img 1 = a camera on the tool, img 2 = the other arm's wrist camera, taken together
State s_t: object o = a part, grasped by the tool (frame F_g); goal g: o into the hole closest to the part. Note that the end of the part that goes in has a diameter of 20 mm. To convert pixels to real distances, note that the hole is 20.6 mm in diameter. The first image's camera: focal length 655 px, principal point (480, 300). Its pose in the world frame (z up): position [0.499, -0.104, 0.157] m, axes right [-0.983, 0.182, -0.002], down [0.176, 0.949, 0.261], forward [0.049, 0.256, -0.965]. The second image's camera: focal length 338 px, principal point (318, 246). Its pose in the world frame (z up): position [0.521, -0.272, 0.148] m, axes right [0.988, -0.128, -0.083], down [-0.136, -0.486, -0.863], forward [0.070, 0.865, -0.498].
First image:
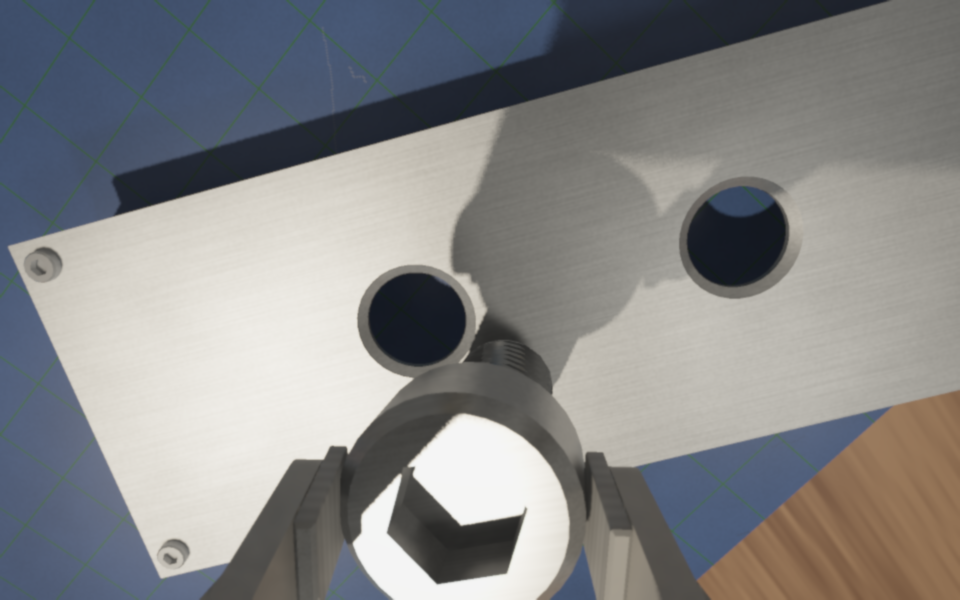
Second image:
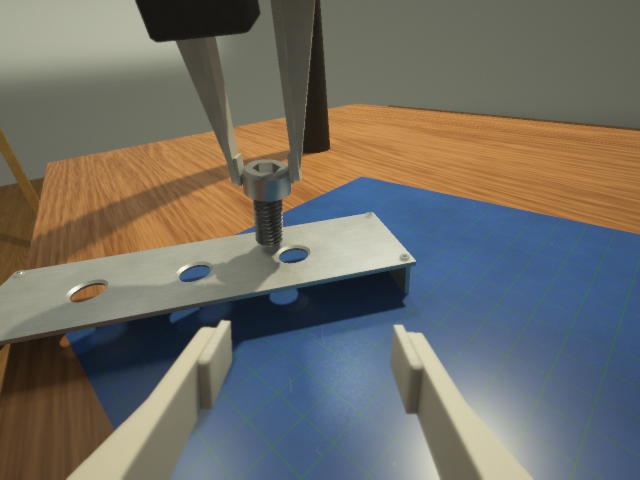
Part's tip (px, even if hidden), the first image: (504, 385)
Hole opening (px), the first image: (416, 322)
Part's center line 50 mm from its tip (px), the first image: (462, 500)
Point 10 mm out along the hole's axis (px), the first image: (411, 338)
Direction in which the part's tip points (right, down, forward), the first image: [0.14, -0.17, 0.98]
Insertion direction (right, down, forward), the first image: [0.00, -0.26, 0.97]
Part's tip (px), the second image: (269, 239)
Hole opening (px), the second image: (293, 253)
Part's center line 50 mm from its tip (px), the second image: (266, 175)
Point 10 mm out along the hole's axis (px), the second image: (291, 241)
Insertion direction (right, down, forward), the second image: [0.08, 0.86, 0.50]
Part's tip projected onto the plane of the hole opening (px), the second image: (270, 246)
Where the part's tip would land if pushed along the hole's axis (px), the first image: (503, 375)
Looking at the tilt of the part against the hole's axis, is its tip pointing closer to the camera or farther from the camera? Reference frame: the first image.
Farther
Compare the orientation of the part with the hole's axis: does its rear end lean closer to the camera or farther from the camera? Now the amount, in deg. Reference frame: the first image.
Closer, 4.6°
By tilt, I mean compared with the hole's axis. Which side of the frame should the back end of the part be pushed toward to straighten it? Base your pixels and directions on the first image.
Right
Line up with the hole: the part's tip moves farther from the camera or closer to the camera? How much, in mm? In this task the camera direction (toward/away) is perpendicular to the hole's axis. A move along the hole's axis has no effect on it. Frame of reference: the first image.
Closer, 9.8 mm
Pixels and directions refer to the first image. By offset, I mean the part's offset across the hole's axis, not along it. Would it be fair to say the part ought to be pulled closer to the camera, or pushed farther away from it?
pulled
